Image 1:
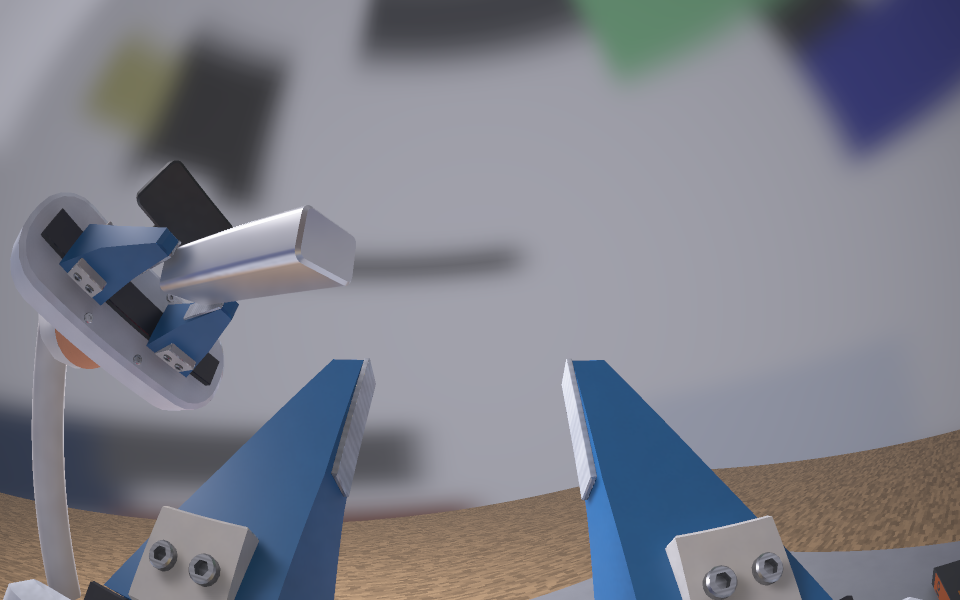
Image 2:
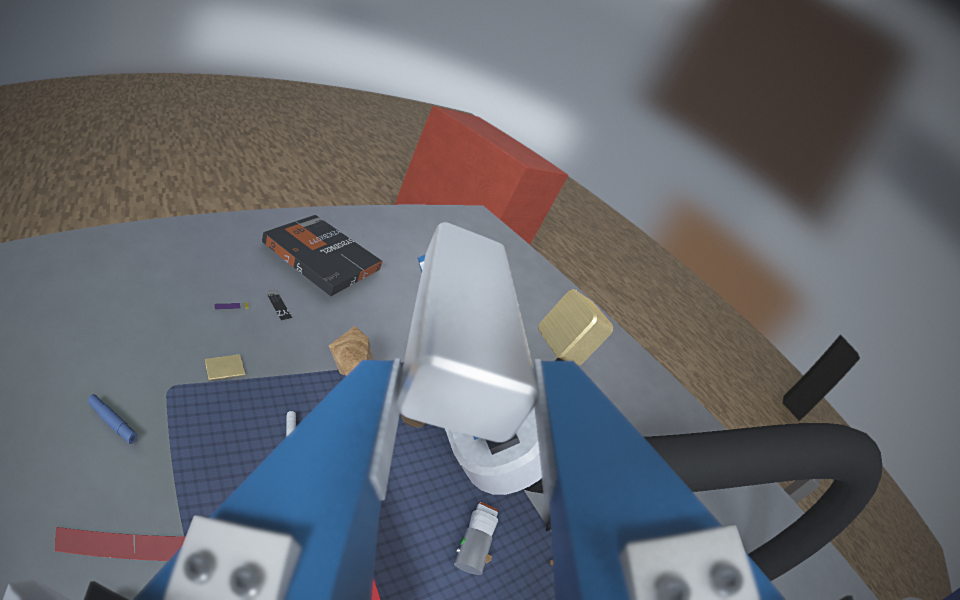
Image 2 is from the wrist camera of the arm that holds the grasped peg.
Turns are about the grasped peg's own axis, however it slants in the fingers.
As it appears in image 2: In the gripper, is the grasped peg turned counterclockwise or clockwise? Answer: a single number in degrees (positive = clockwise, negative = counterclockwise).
24

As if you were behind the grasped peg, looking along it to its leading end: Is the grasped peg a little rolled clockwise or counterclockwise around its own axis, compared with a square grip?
Clockwise

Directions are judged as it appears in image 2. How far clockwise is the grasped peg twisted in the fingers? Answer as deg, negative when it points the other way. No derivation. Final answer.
24
